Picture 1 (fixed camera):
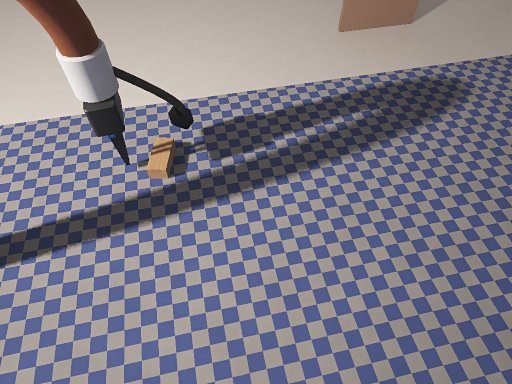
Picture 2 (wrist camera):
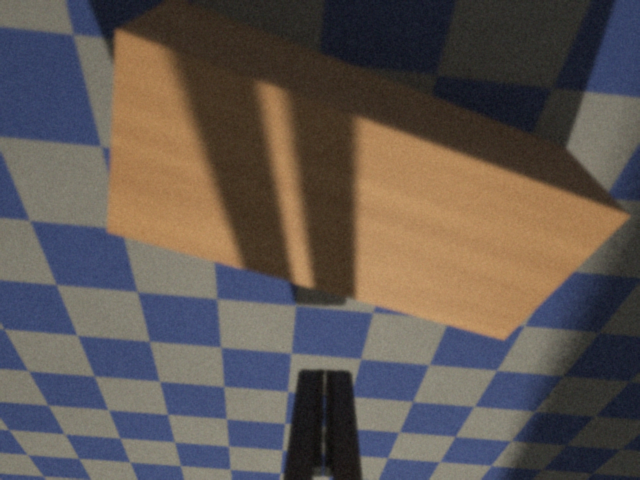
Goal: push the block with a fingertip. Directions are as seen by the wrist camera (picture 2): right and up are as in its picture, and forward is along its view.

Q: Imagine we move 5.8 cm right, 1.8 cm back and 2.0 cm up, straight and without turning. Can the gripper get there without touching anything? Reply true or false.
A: true

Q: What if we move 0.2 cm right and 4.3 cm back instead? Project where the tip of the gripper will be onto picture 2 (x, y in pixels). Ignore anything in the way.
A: [340, 449]
